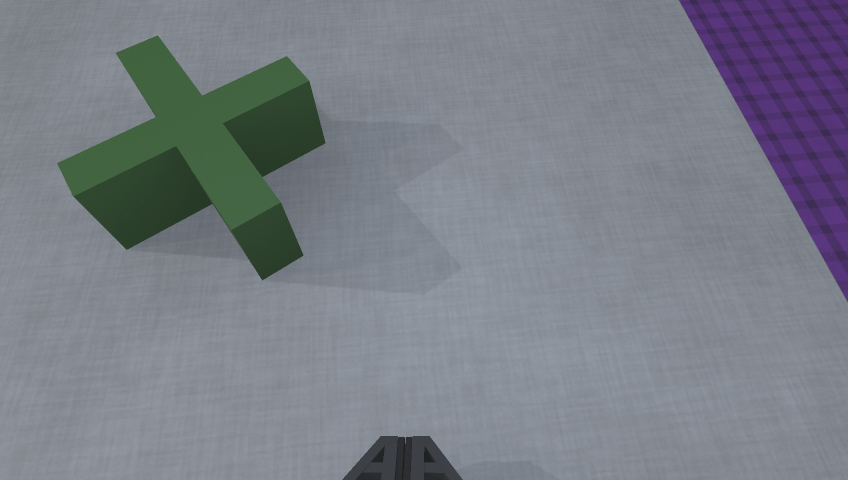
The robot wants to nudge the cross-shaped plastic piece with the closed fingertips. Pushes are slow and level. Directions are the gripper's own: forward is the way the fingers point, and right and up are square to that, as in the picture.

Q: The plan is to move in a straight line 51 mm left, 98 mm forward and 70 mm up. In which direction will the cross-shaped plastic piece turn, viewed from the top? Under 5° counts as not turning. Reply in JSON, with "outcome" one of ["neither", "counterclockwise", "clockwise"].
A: {"outcome": "counterclockwise"}

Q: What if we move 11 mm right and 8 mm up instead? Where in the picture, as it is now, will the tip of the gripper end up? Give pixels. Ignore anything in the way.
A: (450, 418)

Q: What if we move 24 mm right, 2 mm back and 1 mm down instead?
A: (503, 455)
